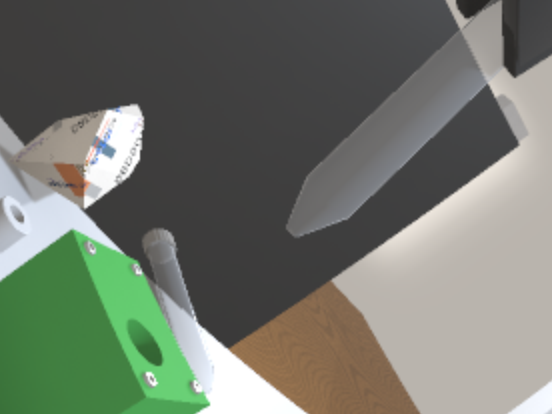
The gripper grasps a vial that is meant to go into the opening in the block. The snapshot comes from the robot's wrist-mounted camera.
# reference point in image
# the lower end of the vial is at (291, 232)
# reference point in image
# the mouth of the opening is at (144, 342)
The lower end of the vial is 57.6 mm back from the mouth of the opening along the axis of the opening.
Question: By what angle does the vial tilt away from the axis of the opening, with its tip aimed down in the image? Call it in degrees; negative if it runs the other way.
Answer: 9

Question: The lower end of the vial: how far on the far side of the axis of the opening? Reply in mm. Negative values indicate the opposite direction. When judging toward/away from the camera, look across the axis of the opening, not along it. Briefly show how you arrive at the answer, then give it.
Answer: Tip at (291, 232), opening at (144, 342)
Gap along the axis ≈ 57.6 mm
Pushed straight in, it lands at (130, 340)
Its miss has a component of 10.4 px toward the camera
Scale that way ≈ 1.32 px/mm
Offset = 10.4 / 1.32 = 7.9 mm
Final answer: -7.9

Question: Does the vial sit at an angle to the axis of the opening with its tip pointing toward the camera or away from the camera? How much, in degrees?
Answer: Away, 4 degrees

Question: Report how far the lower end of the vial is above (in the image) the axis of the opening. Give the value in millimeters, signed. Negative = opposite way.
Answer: 2.6

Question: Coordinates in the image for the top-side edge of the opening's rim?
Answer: (129, 319)

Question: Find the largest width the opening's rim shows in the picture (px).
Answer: 56 px

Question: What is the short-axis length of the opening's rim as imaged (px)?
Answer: 20 px

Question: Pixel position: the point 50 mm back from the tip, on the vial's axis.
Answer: (423, 105)

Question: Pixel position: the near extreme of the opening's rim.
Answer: (136, 348)

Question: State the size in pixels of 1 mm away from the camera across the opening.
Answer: 1.3

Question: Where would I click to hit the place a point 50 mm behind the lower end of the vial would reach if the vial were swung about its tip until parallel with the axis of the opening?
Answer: (440, 127)

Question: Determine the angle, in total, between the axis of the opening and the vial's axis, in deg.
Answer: 10 degrees
